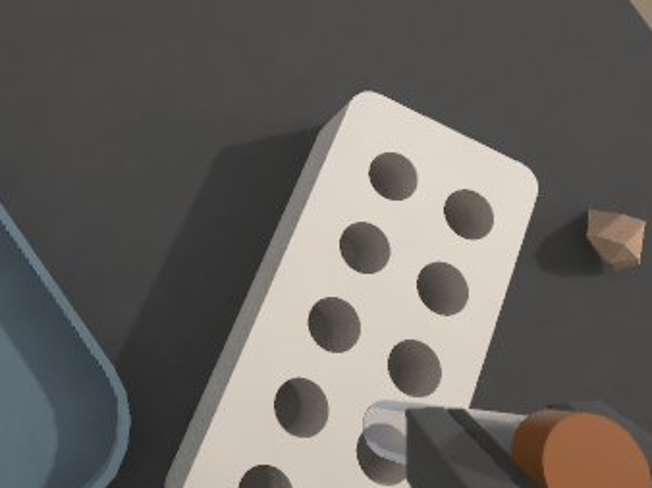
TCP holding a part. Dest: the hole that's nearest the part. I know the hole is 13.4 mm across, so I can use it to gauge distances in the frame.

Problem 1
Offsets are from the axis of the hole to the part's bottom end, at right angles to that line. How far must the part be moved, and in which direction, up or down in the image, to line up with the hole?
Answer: 1 mm up
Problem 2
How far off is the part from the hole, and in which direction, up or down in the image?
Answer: 1 mm down
